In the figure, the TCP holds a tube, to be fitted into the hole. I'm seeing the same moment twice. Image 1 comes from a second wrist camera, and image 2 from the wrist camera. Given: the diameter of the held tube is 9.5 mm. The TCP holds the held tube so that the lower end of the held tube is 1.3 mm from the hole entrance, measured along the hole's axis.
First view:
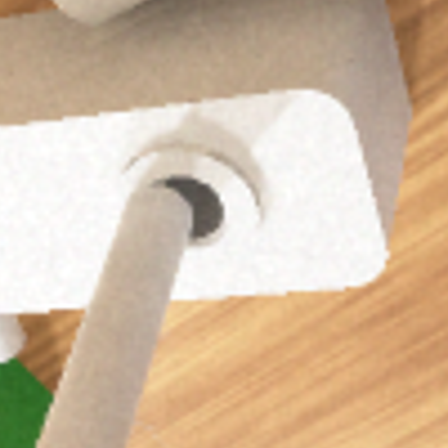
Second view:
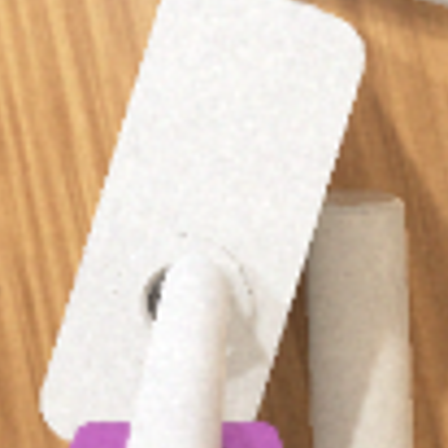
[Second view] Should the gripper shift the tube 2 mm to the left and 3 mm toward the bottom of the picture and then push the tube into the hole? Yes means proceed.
Yes. It's already straight, so go ahead.
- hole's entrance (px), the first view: (185, 212)
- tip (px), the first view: (158, 213)
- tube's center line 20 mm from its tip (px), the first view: (126, 311)
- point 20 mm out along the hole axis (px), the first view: (150, 306)
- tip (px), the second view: (195, 287)
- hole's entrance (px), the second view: (182, 304)
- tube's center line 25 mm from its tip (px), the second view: (189, 336)
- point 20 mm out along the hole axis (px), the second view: (181, 341)
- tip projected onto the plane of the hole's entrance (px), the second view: (195, 285)
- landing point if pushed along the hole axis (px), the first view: (160, 208)

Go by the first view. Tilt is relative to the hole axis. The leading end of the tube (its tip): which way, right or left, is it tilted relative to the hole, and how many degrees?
Left, 2°
